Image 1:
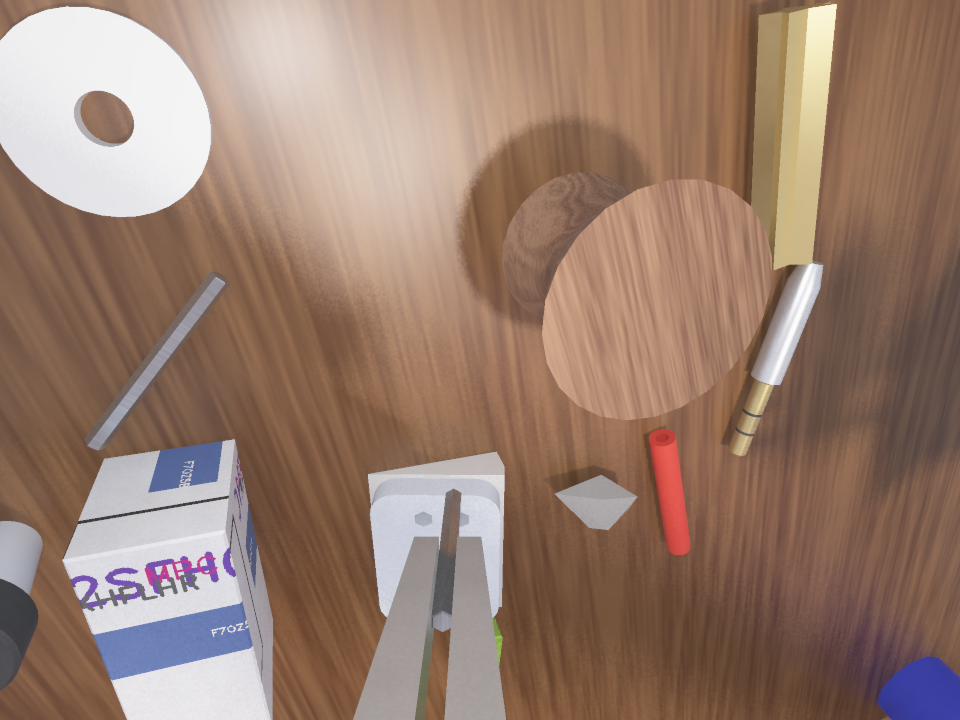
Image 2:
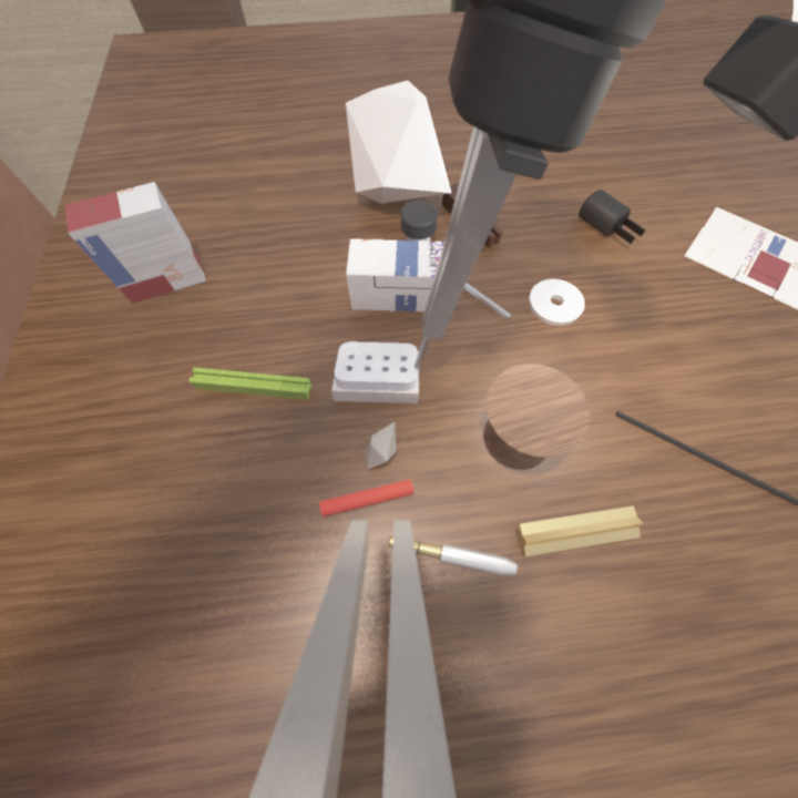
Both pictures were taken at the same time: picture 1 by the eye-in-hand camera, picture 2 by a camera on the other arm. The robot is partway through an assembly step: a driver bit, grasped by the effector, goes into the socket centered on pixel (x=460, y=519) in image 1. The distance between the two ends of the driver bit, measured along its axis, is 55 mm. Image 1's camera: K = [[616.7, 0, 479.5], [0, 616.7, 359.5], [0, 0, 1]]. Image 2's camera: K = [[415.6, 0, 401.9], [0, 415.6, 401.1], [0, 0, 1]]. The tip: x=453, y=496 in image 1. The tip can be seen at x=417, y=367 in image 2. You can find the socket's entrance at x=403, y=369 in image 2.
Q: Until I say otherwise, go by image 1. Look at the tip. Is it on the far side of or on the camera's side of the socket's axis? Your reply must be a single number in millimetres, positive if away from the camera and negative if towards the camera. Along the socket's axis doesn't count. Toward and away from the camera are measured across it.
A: -9.1
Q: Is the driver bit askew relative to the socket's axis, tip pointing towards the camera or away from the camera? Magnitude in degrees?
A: 12.4 degrees away
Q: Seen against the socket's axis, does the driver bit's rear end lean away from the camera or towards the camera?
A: Towards
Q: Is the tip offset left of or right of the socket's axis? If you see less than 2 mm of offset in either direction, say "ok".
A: Left
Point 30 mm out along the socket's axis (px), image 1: x=455, y=600
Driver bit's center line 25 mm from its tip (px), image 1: x=449, y=542
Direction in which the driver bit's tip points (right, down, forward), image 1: [0.00, -0.25, 0.97]
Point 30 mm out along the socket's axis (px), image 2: x=403, y=332
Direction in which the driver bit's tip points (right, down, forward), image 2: [-0.22, 0.65, 0.73]
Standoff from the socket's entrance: 0.6 mm
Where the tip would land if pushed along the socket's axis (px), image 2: x=417, y=368
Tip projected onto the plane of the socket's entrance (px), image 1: x=453, y=494
